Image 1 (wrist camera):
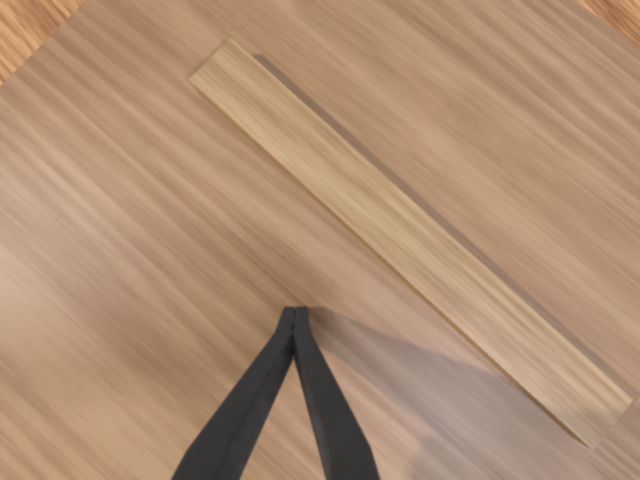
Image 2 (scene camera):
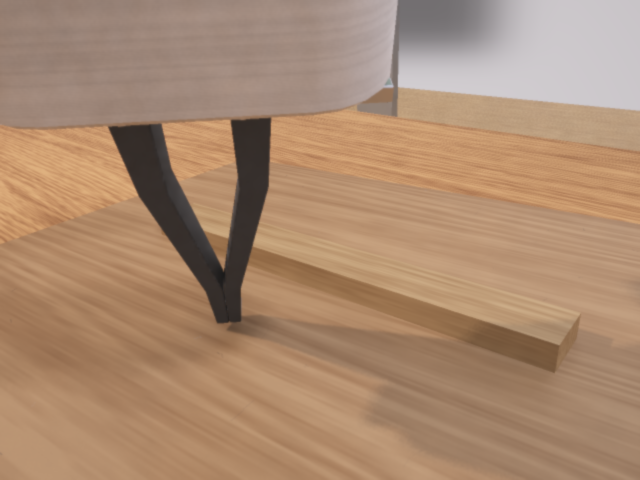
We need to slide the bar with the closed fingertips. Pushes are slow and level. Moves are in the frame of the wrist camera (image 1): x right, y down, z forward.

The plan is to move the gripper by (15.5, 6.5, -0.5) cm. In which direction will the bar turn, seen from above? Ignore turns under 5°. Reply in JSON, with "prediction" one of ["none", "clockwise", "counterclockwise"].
{"prediction": "none"}

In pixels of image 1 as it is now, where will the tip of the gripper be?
(638, 465)

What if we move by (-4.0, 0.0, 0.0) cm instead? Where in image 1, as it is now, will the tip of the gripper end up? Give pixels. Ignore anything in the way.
(210, 319)
